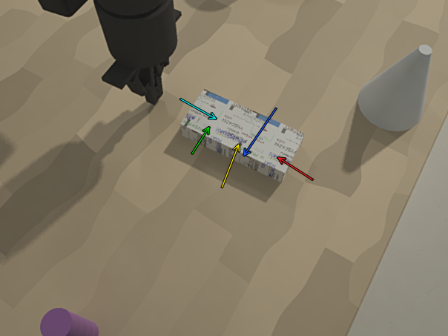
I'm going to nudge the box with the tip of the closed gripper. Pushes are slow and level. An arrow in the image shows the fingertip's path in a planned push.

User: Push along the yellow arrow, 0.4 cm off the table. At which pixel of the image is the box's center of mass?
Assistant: [241, 134]

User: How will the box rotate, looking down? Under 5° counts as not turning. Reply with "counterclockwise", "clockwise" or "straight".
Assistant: straight
